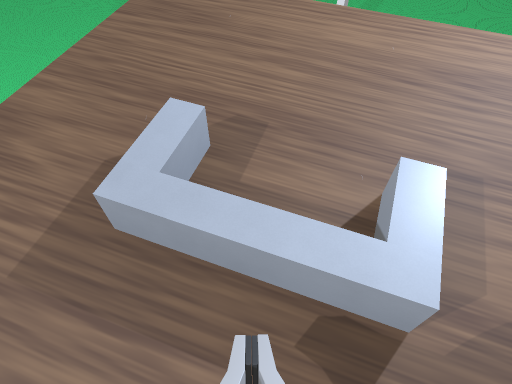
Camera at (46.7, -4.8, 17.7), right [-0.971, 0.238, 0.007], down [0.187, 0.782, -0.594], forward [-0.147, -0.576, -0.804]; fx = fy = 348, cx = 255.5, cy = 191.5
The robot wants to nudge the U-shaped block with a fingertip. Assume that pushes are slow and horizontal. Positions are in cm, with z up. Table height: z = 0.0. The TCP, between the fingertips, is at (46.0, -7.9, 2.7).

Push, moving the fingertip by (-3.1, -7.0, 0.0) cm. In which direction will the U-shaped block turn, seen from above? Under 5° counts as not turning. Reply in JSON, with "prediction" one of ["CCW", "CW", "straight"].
{"prediction": "CCW"}
